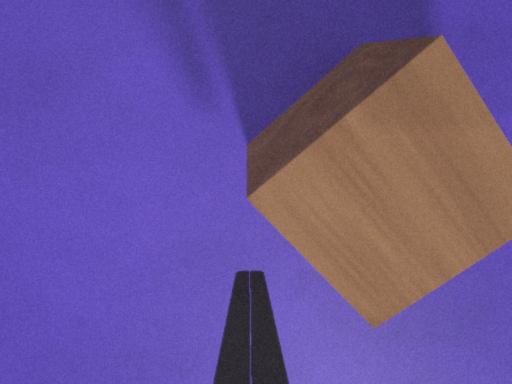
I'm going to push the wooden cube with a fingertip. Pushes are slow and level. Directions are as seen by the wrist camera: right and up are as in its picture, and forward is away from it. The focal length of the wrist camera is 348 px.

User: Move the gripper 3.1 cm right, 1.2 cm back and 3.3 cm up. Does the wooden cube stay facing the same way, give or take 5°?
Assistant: No.

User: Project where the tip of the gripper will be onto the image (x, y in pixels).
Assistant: (335, 190)
